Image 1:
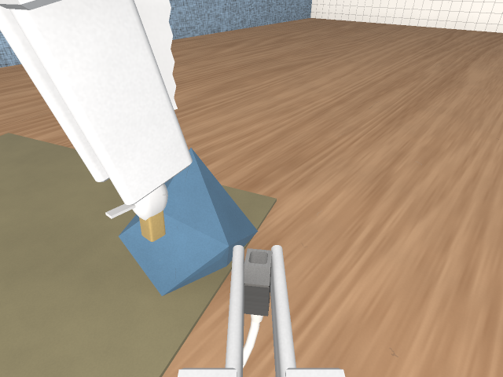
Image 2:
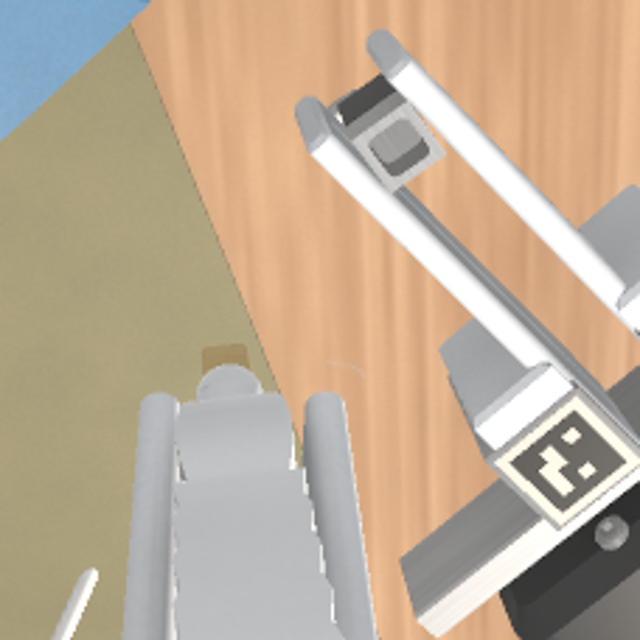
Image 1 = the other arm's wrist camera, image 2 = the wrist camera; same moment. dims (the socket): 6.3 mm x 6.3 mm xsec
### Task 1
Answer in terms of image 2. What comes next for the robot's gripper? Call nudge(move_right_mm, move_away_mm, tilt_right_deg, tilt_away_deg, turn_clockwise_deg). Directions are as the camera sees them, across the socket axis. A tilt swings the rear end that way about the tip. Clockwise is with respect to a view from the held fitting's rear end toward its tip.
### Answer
nudge(27.0, -20.7, -3, -1, -31)
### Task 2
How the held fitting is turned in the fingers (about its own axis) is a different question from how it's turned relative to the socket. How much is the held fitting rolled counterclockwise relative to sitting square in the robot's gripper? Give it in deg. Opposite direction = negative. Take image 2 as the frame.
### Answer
+6
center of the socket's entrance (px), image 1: (258, 257)
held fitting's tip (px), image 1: (153, 234)
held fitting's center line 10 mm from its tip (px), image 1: (150, 208)
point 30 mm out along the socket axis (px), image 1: (260, 179)
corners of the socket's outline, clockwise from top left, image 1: (250, 250), (268, 252), (266, 264), (248, 262)
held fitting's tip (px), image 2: (225, 365)
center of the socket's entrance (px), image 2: (399, 147)
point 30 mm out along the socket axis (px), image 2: (437, 215)
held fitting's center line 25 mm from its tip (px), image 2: (237, 464)
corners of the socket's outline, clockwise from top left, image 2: (365, 143), (405, 114), (433, 152), (393, 180)
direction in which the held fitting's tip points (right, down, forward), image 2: [-0.04, -0.25, 0.97]
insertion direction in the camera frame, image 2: [0.01, -0.25, 0.97]
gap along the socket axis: 11.3 mm
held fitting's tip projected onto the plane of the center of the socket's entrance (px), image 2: (226, 330)
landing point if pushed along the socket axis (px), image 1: (158, 262)
